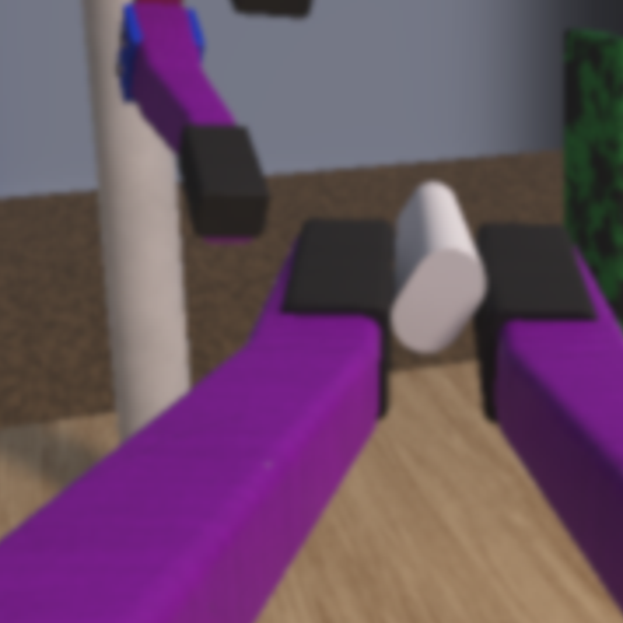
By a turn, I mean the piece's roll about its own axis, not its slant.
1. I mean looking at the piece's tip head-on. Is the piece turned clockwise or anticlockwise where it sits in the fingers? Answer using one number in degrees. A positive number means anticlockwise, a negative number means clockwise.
+31
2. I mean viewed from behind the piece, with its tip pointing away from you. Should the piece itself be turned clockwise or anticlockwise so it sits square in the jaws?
anticlockwise
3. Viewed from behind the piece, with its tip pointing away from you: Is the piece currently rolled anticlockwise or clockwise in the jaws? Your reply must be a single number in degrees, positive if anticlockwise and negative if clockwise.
-31
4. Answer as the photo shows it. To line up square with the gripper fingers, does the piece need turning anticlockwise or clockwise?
anticlockwise
